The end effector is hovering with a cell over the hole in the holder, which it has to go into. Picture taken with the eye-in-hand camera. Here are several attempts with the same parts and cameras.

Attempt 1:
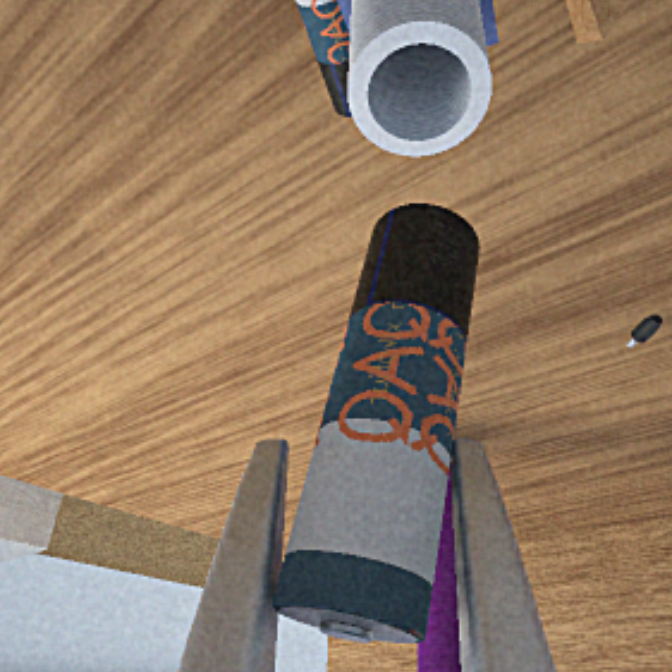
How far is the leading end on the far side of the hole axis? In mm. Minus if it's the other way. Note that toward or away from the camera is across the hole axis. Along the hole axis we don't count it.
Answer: 3.0
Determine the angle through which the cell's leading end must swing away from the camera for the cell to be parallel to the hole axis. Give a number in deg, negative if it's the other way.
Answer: -1
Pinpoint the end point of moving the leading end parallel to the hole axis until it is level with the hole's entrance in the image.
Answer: [417, 108]
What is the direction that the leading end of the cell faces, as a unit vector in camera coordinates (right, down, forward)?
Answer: [0.19, -0.85, 0.49]

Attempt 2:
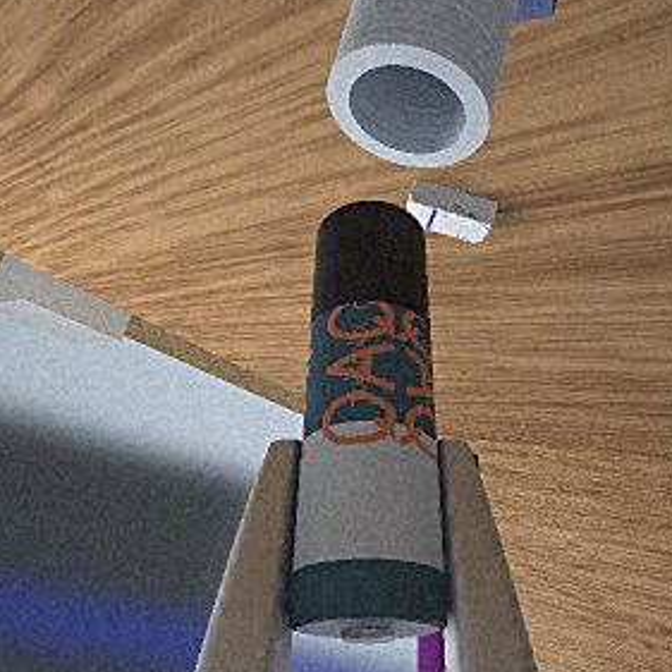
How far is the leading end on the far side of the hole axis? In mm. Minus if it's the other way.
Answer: 5.9
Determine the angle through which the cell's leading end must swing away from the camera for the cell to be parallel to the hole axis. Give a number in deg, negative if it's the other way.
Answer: -18
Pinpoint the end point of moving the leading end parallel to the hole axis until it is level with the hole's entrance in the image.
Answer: [400, 132]
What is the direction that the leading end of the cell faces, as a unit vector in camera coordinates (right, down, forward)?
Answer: [0.00, -0.87, 0.50]

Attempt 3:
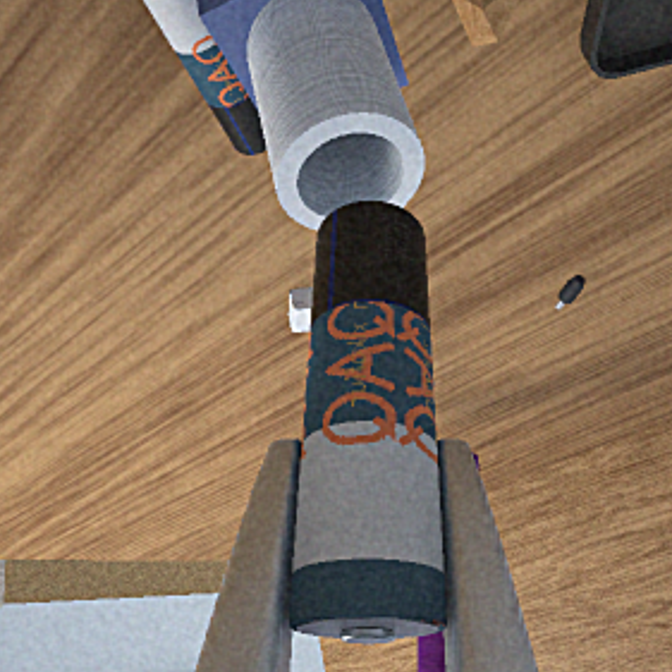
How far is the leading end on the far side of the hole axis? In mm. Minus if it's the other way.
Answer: -2.7
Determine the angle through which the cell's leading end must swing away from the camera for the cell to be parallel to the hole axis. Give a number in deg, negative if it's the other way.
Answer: -6
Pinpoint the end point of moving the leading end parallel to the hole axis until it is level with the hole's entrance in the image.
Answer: [349, 169]
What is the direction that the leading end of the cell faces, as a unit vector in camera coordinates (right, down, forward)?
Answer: [0.00, -0.87, 0.50]

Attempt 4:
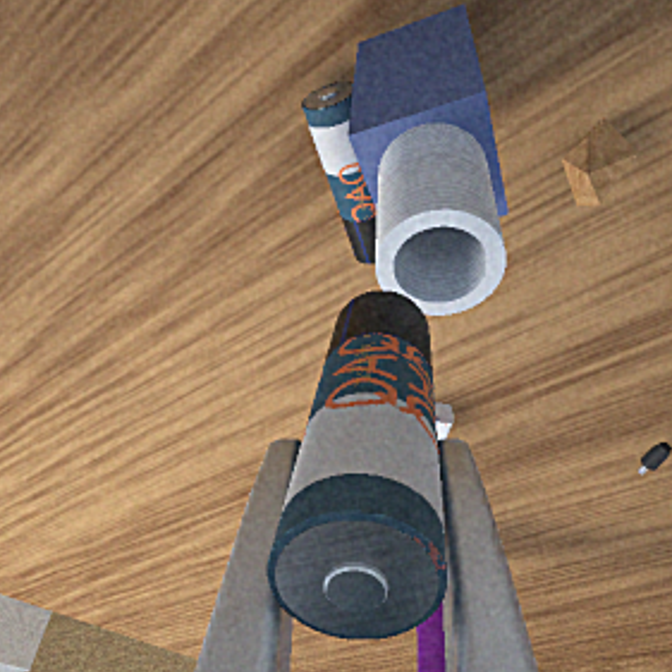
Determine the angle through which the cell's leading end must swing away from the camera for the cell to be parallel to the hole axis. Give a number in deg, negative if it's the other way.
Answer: -20
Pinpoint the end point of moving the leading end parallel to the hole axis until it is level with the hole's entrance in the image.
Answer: [383, 266]
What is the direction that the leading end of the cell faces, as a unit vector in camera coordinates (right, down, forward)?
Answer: [0.05, -0.49, 0.87]

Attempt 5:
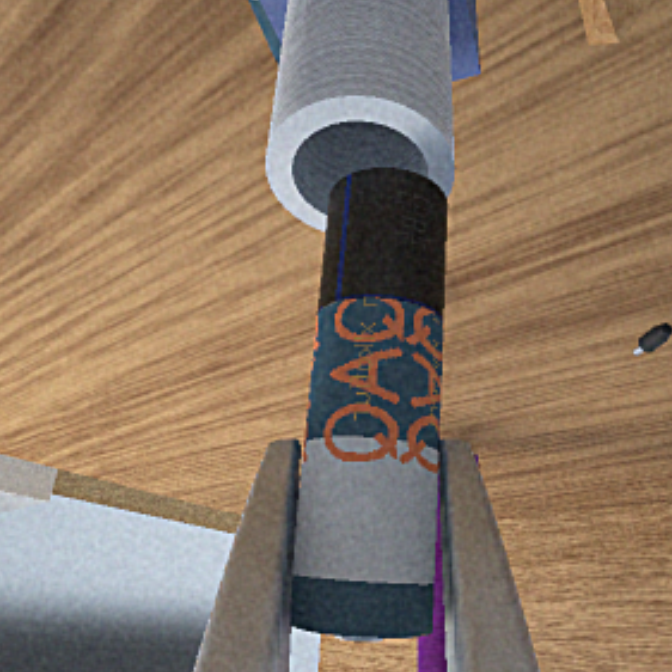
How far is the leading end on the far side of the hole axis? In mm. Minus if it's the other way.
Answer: 4.3
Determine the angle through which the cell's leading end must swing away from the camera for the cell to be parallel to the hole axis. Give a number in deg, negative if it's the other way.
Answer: 8
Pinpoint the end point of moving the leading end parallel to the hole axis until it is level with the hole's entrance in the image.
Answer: [388, 196]
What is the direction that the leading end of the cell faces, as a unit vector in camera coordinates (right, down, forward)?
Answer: [0.06, -0.96, 0.28]

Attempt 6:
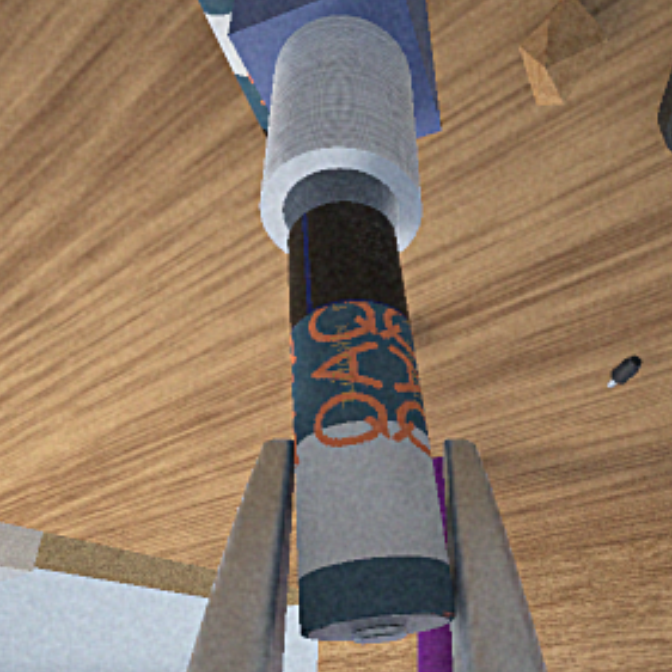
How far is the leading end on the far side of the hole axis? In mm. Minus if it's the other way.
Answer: -0.2
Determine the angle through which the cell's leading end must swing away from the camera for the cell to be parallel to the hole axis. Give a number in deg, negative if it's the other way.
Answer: 0
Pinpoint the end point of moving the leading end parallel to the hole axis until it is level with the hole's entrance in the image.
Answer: [342, 215]
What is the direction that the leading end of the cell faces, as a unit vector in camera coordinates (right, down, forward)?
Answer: [-0.10, -0.86, 0.50]

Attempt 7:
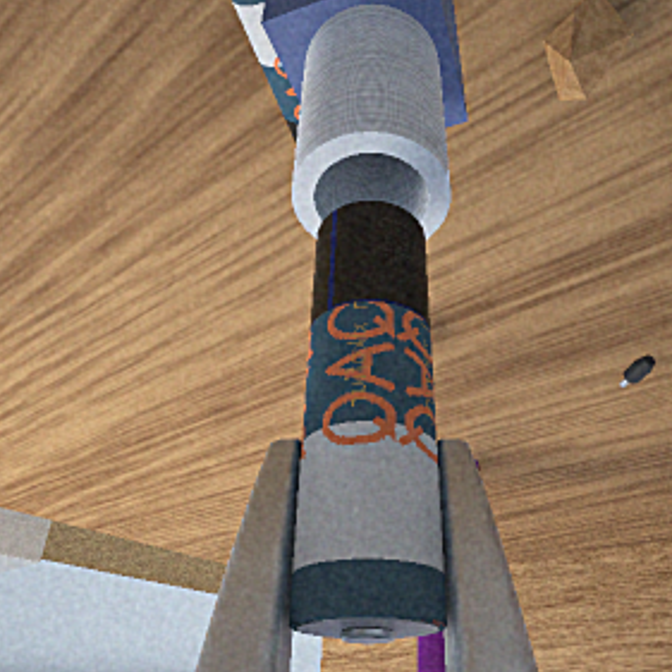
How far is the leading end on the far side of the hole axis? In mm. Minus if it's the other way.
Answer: 0.0
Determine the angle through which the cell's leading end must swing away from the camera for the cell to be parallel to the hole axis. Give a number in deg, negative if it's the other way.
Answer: 0
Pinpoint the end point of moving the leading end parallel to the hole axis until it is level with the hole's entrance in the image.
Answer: [371, 201]
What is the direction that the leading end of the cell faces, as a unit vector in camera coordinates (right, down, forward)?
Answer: [0.00, -0.87, 0.50]

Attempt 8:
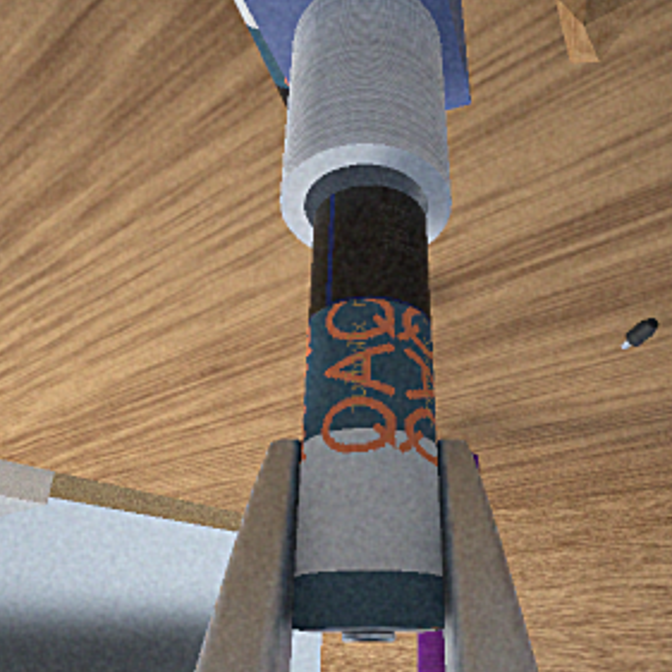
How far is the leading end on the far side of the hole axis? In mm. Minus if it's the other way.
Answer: -0.2
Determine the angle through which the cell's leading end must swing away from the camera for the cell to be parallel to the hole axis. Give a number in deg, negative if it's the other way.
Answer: 0
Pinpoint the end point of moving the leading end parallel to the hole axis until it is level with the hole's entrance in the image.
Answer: [370, 210]
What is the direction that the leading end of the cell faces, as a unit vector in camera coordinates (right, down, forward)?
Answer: [0.00, -0.91, 0.41]
